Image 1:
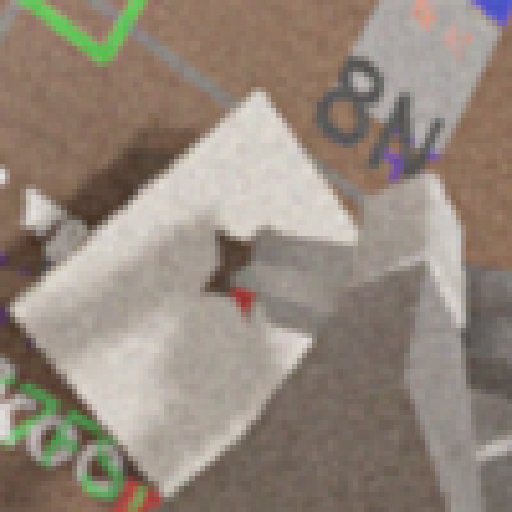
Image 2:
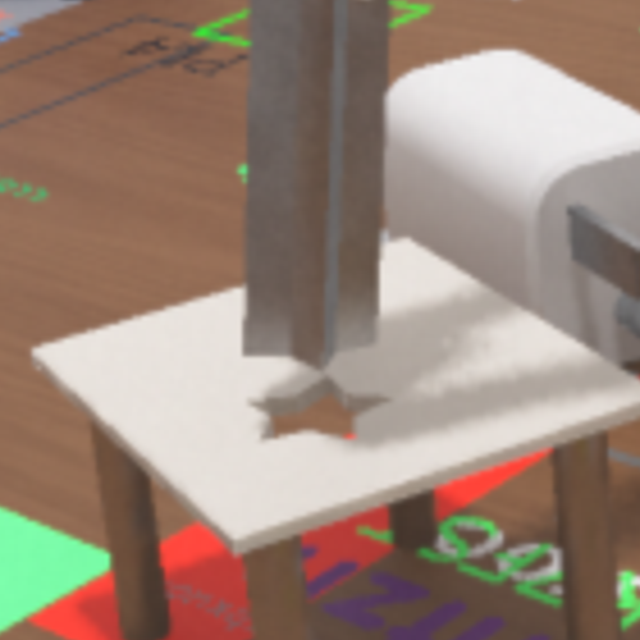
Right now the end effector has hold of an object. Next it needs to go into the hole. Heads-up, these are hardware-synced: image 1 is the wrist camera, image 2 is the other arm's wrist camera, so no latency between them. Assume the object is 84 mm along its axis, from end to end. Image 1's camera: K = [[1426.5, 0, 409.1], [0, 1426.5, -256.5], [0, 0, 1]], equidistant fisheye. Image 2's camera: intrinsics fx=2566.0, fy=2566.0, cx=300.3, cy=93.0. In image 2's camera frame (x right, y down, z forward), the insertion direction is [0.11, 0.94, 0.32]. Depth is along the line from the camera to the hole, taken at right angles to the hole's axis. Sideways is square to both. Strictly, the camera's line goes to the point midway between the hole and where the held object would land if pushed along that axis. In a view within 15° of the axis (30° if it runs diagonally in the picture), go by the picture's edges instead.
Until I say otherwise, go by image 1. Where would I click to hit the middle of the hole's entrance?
(246, 269)
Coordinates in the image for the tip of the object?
(277, 272)
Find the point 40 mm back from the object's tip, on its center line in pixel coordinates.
(450, 315)
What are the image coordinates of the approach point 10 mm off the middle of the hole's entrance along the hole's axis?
(290, 278)
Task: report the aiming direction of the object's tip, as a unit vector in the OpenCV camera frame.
[-0.48, 0.23, 0.85]
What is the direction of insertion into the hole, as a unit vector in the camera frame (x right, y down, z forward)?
[-0.59, 0.20, 0.78]
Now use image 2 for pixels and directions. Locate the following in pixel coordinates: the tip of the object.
(304, 340)
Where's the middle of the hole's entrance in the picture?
(315, 410)
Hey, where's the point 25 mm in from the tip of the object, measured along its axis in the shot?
(312, 68)
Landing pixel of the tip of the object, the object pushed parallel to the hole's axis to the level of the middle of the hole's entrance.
(313, 412)
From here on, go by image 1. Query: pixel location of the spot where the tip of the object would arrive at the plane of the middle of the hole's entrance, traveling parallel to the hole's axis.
(247, 266)
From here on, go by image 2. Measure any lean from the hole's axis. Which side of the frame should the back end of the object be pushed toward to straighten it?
Left
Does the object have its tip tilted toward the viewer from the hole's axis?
no
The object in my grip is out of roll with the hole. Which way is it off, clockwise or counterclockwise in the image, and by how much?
Clockwise, by 13°.
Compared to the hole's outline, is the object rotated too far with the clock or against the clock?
with
